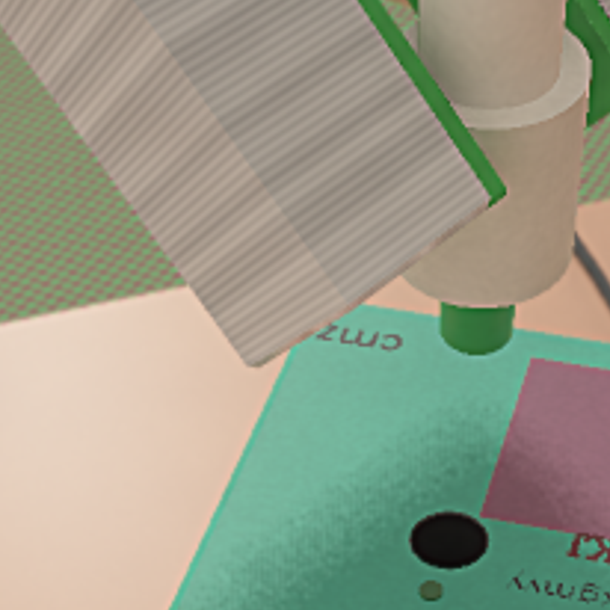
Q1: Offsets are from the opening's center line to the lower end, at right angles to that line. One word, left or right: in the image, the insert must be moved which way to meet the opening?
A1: left
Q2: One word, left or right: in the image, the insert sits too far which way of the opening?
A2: right
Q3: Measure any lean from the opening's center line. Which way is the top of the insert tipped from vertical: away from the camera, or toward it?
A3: toward
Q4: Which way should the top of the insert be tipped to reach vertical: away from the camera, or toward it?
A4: away
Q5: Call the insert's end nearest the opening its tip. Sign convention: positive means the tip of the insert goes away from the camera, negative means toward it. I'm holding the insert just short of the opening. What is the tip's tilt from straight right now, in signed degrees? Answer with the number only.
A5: 4
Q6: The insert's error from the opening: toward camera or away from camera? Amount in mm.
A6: Away from camera, 1 mm.
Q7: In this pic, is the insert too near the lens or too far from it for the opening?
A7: Too far
